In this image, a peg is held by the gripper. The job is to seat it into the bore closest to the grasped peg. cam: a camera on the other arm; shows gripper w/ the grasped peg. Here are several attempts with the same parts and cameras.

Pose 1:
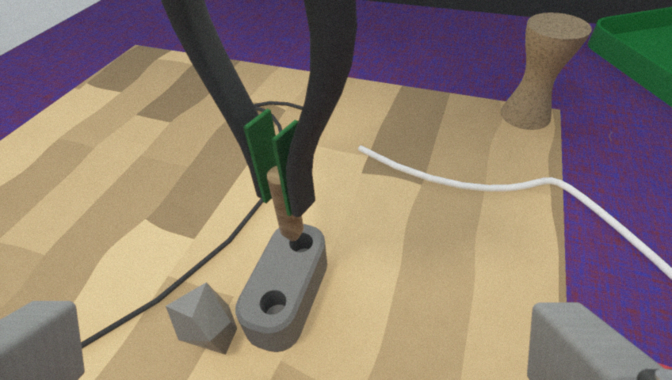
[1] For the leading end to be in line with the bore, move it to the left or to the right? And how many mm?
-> right, 3 mm

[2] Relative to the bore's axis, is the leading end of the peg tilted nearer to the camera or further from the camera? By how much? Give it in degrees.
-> 0°

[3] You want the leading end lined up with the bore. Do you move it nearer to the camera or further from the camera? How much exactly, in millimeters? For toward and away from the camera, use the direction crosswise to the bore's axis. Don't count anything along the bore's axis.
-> nearer, 2 mm

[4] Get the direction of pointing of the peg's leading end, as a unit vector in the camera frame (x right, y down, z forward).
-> [0.04, 0.68, 0.73]

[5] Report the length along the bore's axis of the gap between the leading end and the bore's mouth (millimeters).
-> 2 mm

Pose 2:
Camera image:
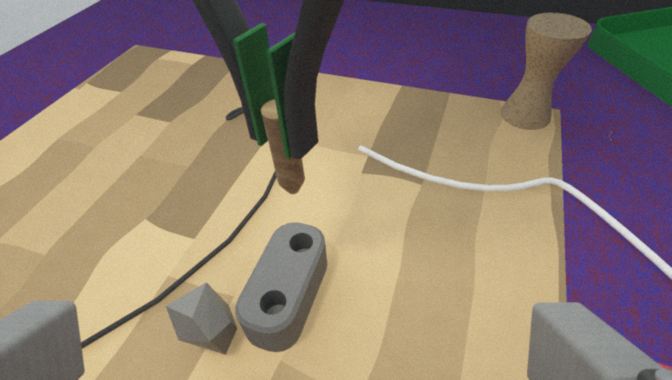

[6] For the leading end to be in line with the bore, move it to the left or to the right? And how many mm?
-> left, 1 mm

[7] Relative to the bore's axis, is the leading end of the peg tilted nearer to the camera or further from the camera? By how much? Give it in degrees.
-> further, 1°

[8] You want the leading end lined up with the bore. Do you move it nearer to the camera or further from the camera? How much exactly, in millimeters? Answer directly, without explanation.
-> nearer, 2 mm

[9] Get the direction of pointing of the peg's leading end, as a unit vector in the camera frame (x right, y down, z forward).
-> [0.05, 0.66, 0.75]

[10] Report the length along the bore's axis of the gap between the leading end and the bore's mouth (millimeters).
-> 34 mm

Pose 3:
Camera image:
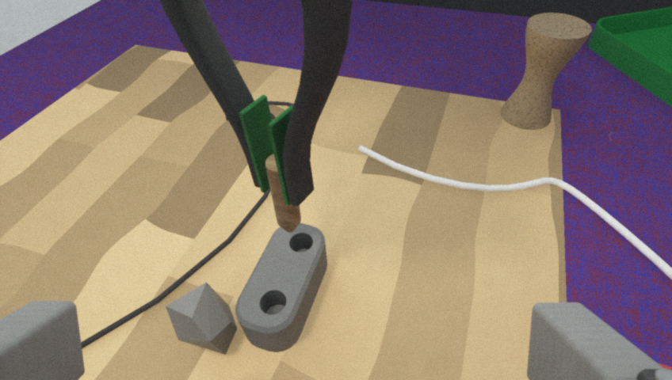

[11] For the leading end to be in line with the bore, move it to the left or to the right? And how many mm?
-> right, 4 mm

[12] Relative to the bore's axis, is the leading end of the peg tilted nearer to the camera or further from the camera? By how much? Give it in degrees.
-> nearer, 1°

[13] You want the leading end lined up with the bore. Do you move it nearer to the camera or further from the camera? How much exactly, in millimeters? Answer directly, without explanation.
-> nearer, 4 mm

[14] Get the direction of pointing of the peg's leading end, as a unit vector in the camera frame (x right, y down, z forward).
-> [0.02, 0.69, 0.72]

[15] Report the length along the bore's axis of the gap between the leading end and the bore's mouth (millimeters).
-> 8 mm

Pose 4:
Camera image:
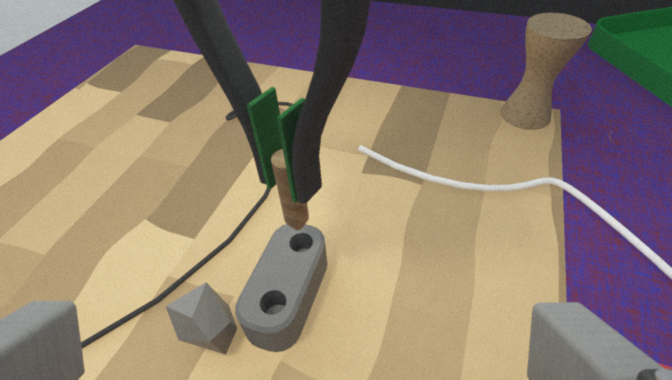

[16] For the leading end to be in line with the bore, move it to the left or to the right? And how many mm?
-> 0 mm

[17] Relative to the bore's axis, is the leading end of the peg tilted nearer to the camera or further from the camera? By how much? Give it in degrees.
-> 0°

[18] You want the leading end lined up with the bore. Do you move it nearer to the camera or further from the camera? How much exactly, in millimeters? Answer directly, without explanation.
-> 0 mm

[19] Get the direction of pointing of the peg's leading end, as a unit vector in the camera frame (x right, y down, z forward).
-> [0.04, 0.68, 0.73]

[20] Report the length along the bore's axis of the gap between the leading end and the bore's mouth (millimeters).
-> 12 mm

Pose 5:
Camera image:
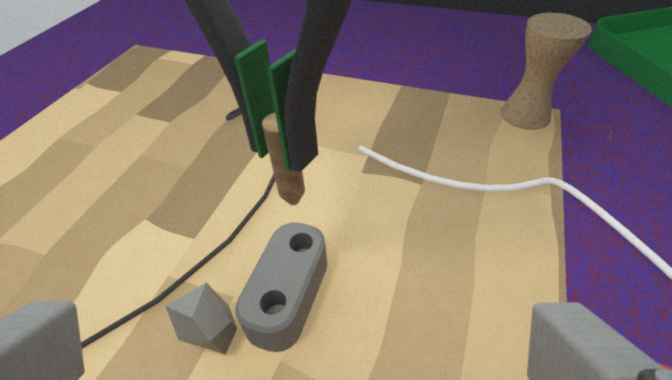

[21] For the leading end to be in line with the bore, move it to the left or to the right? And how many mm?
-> 0 mm

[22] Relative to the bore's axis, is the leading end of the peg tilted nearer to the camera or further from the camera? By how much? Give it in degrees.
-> 0°

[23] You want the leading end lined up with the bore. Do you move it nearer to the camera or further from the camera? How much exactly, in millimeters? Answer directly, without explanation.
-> 0 mm

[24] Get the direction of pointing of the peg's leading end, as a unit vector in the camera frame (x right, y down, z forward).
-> [0.05, 0.67, 0.74]

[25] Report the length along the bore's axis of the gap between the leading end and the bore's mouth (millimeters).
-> 30 mm

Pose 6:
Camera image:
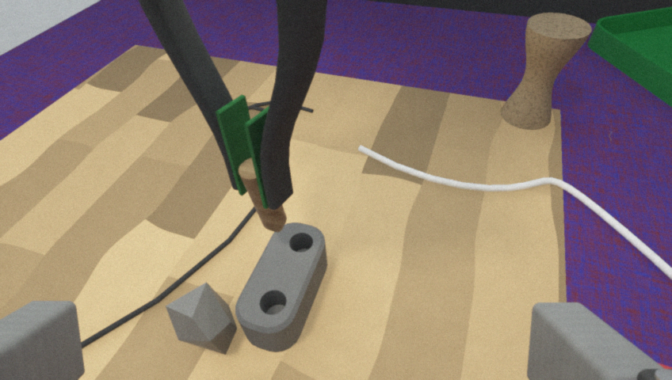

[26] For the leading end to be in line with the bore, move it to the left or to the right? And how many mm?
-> right, 9 mm

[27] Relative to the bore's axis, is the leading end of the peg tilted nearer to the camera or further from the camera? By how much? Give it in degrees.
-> further, 3°

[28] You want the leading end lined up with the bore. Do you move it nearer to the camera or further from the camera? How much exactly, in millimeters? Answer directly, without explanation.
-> nearer, 4 mm

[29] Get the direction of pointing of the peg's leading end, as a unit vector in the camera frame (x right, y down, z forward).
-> [0.12, 0.62, 0.78]

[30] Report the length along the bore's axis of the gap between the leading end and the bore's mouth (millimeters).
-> 10 mm

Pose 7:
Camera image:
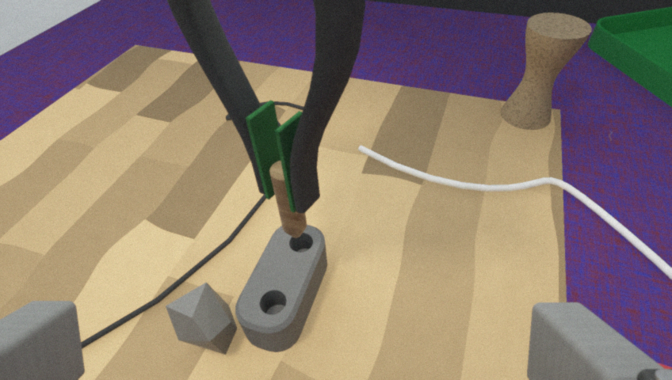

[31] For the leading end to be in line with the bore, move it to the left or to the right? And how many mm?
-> right, 2 mm

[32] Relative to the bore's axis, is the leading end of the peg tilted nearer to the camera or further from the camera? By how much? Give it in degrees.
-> further, 1°

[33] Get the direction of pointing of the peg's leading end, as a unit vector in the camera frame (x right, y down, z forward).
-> [0.04, 0.67, 0.74]

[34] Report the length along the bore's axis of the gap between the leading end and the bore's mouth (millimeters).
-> 7 mm

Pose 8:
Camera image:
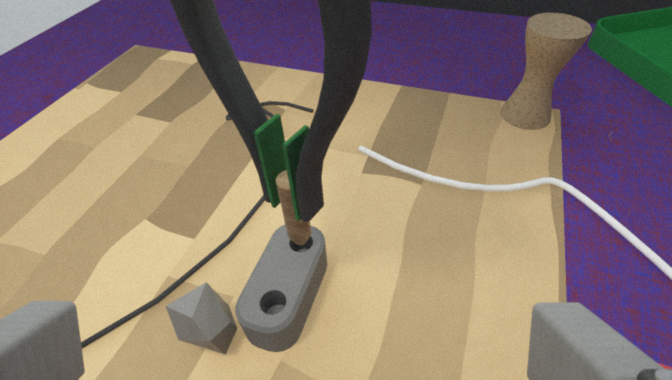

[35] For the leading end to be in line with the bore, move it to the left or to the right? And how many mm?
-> 0 mm

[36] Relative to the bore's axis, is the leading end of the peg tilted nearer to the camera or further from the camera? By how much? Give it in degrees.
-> 0°

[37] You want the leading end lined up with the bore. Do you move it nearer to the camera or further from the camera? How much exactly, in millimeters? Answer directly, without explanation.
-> 0 mm

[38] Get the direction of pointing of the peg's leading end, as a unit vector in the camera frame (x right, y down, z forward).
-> [0.04, 0.68, 0.73]

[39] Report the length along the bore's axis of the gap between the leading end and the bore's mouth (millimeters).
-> 1 mm
